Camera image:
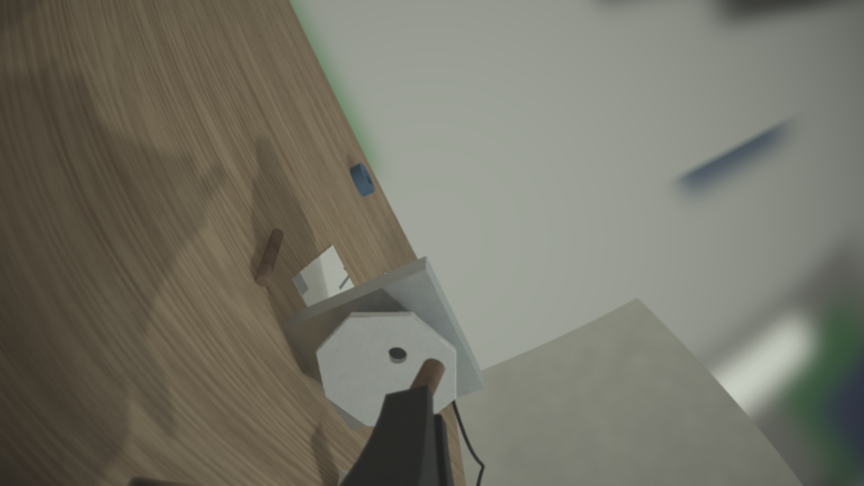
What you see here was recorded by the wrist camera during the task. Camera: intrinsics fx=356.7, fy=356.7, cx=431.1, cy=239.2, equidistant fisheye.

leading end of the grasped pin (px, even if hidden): (434, 365)
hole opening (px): (397, 355)
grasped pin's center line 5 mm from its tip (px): (430, 375)
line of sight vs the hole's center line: 33°
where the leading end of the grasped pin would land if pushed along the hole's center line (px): (434, 318)
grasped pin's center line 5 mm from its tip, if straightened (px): (434, 374)
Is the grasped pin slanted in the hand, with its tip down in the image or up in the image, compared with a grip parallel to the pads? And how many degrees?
1° down
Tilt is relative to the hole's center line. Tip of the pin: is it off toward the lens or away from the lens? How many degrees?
Toward the lens, 9°
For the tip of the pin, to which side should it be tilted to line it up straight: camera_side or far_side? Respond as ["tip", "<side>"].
["tip", "far_side"]
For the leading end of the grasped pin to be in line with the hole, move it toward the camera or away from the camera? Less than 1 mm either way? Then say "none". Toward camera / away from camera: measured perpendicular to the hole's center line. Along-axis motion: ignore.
away
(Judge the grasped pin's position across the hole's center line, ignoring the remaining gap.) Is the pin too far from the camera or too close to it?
Too close to the camera, by 20.4 mm.
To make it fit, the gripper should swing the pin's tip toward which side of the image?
Left
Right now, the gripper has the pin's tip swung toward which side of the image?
Right
